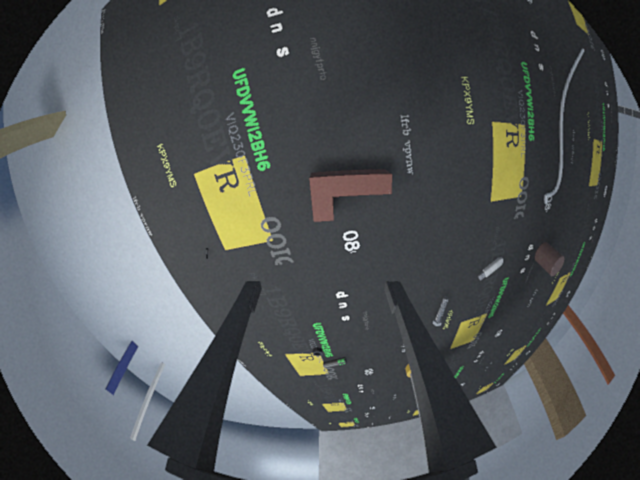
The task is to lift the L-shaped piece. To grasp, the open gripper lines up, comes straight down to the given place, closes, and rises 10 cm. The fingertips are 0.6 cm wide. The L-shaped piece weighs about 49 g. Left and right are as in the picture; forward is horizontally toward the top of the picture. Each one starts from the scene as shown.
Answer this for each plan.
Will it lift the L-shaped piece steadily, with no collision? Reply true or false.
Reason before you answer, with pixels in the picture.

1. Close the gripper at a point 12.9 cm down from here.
Open fingertips: [290, 204] and [355, 204]
Their height above the table: 0.8 cm
Way in: clear.
The fingers overlap it by 1.7 cm from their tips.
Width at the pads: 2.0 cm
Once gripped, the pads press on it head-on.
Weight: about 49 g
Center of mass: [343, 188], 2.9 cm horizontally from the middle of where it's gripped
The pads can hold that.
Answer: true

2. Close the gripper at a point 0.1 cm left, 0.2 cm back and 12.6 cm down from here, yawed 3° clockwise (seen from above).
Open fingertips: [289, 205] and [354, 208]
Their height above the table: 1.1 cm
Way in: clear.
The fingers overlap it by 1.4 cm from their tips.
Width at the pads: 2.0 cm
Once gripped, the pads press on it about 5° from head-on.
Weight: about 49 g
Center of mass: [343, 188], 3.1 cm horizontally from the middle of where it's gripped
The pads can hold that.
Answer: true

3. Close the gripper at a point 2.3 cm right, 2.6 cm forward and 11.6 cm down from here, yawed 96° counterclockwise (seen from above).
Open fingertips: [343, 149] and [348, 216]
Their height above the table: 2.1 cm
Way in: clear.
The fingers overlap it by 0.4 cm from their tips.
Width at the pads: 2.0 cm
Once gripped, the pads press on it head-on.
Weight: about 49 g
Center of mass: [343, 188], 0.6 cm horizontally from the middle of where it's gripped
The pads can hold that.
Answer: true

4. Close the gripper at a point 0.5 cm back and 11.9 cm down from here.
Open fingertips: [289, 211] and [356, 211]
Their height above the table: 1.8 cm
Way in: clear.
The fingers overlap it by 0.7 cm from their tips.
Width at the pads: 2.0 cm
Once gripped, the pads press on it head-on.
Weight: about 49 g
Center of mass: [343, 188], 3.2 cm horizontally from the middle of where it's gripped
The pads can hold that.
Answer: true

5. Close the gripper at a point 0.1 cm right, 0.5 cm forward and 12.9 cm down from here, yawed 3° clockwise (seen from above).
Open fingertips: [291, 198] and [356, 201]
Their height above the table: 0.8 cm
Way in: clear.
The fingers overlap it by 1.7 cm from their tips.
Width at the pads: 2.0 cm
Once gripped, the pads press on it about 5° from head-on.
Weight: about 49 g
Center of mass: [343, 188], 2.5 cm horizontally from the middle of where it's gripped
The pads can hold that.
Answer: true

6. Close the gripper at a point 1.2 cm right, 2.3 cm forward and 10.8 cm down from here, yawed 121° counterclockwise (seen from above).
Open fingertips: [316, 157] and [352, 218]
Their height above the table: 2.9 cm
Way in: clear.
Between the pads: nothing. They close 0.4 cm short of it.
Answer: false

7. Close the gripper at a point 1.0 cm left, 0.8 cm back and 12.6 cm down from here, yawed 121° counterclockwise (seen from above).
Open fingertips: [295, 184] and [330, 236]
Their height above the table: 1.1 cm
Way in: clear.
The fingers overlap it by 1.4 cm from their tips.
They meet a corner or a slope.
That's too steep for friction to hold.
Answer: false

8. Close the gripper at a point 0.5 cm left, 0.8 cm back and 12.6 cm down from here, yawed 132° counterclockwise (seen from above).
Open fingertips: [296, 188] and [339, 233]
Their height above the table: 1.1 cm
Way in: clear.
The fingers overlap it by 1.4 cm from their tips.
They meet a corner or a slope.
That's too steep for friction to hold.
Answer: false
